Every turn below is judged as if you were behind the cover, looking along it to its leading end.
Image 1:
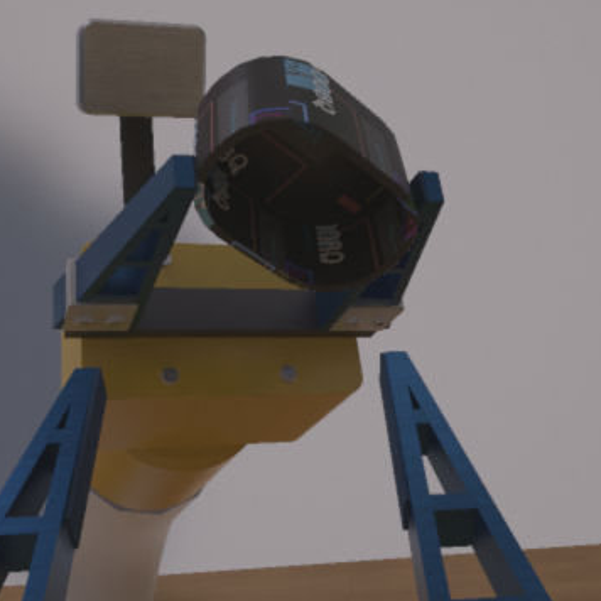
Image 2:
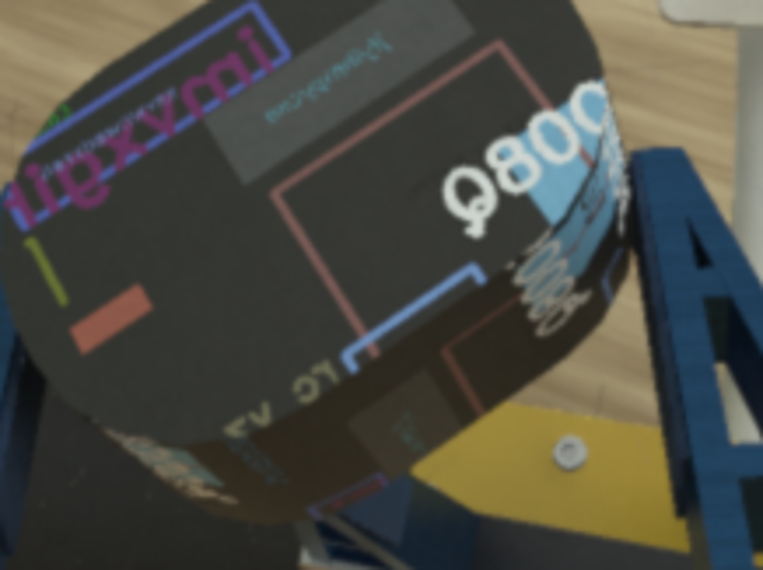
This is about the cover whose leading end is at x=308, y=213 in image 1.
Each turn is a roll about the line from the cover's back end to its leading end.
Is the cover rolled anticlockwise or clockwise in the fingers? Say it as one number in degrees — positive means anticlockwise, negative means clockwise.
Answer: 30

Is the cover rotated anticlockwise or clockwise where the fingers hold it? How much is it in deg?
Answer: 30° anticlockwise
